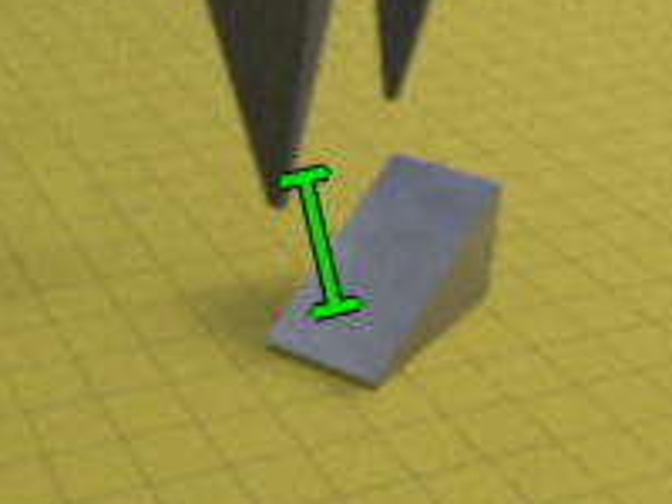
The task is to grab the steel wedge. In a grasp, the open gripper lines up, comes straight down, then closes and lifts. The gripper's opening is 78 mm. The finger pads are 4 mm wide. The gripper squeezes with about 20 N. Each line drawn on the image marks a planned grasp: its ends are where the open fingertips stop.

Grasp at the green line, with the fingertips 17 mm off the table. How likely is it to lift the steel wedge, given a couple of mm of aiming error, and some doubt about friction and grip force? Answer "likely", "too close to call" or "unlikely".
unlikely
